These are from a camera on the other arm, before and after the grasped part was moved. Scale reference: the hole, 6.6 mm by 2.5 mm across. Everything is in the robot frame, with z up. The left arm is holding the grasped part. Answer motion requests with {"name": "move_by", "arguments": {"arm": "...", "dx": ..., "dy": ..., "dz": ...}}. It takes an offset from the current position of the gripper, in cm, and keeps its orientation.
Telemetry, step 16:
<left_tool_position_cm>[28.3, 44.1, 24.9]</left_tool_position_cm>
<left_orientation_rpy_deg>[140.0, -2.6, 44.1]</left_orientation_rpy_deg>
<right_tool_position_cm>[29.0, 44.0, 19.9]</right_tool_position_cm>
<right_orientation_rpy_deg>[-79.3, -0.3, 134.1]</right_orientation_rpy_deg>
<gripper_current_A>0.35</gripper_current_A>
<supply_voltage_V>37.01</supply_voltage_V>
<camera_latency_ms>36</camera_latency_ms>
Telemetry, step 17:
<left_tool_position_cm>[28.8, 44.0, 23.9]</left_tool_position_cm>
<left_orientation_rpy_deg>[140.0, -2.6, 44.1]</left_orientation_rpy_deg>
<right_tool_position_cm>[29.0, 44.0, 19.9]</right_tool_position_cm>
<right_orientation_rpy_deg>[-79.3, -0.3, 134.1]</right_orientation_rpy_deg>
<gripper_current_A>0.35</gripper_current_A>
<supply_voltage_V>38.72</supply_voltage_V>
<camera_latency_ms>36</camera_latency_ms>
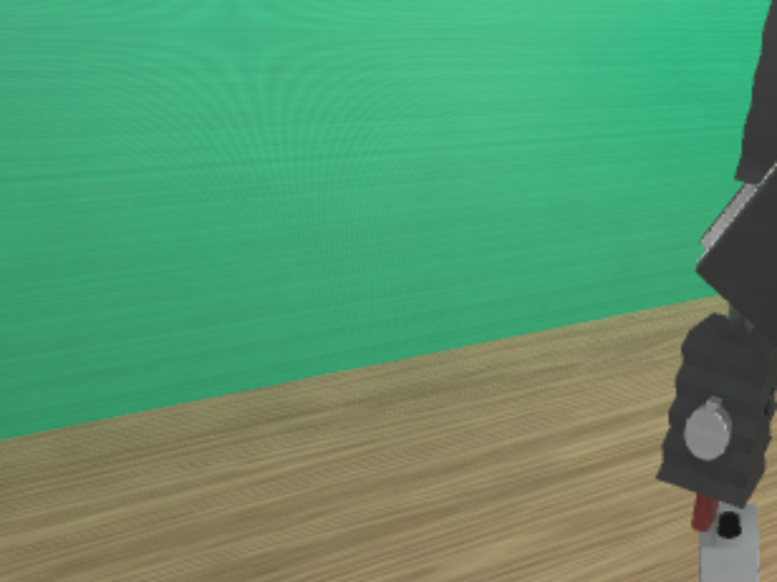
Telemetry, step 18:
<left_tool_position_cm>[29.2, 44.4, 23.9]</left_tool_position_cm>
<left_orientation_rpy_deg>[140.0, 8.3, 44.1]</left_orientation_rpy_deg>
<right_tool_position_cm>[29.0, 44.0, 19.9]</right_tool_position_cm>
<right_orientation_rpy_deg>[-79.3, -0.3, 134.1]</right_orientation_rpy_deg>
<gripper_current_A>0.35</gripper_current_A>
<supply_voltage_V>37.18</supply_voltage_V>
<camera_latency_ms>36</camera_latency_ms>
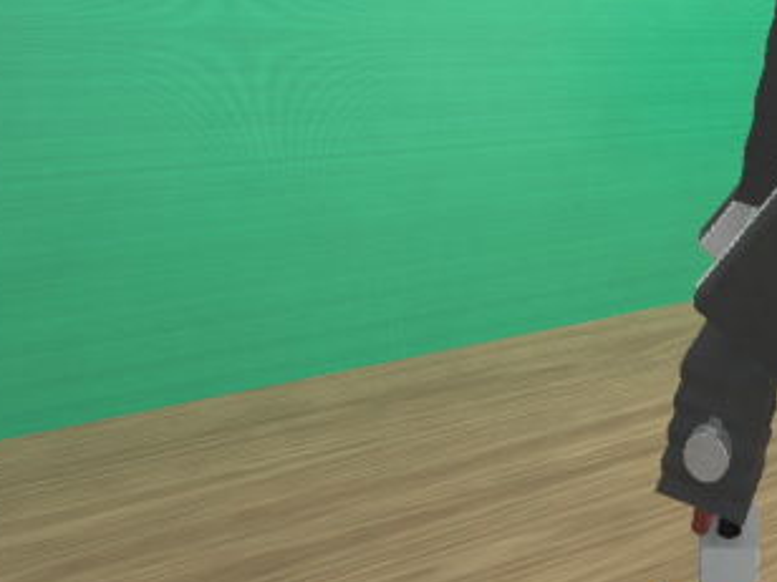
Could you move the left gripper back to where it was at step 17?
{"name": "move_by", "arguments": {"arm": "left", "dx": -0.4, "dy": -0.4, "dz": 0.0}}
